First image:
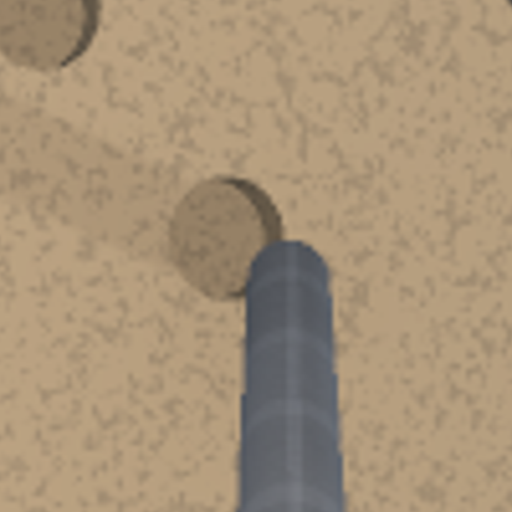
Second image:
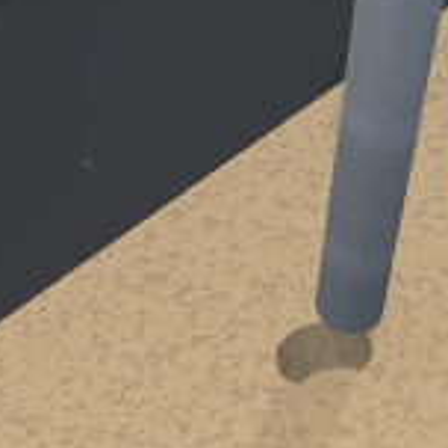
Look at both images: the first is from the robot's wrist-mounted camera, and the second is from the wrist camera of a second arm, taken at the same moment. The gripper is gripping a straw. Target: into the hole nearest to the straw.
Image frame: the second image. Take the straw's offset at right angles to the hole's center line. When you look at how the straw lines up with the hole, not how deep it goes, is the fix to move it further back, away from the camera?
No

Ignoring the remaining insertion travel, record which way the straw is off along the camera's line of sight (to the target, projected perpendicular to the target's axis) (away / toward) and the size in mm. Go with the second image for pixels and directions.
Away, 4.2 mm

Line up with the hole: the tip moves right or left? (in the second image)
left

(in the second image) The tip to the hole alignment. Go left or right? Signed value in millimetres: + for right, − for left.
-3.3

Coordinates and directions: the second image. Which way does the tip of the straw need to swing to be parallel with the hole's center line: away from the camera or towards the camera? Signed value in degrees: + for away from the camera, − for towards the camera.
-17

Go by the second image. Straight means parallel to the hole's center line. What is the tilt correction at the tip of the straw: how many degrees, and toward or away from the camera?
17° toward the camera

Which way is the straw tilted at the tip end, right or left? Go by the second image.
Left

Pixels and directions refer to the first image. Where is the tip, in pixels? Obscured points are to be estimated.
[288, 281]

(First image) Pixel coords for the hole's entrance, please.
[227, 238]

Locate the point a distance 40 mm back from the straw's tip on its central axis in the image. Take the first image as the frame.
[290, 444]

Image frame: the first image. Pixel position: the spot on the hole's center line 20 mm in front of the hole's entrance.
[306, 236]

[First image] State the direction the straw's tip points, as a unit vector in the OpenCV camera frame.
[-0.02, -0.46, 0.89]

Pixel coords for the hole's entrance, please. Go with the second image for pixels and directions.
[323, 353]

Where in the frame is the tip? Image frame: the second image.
[349, 305]

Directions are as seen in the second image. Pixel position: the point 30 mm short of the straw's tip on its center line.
[388, 70]

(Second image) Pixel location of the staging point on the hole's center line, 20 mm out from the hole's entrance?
[277, 163]

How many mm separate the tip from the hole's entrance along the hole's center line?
1.3 mm

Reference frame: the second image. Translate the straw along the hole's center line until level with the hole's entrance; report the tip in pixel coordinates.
[351, 316]

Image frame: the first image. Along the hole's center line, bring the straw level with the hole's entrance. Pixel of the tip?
[283, 281]
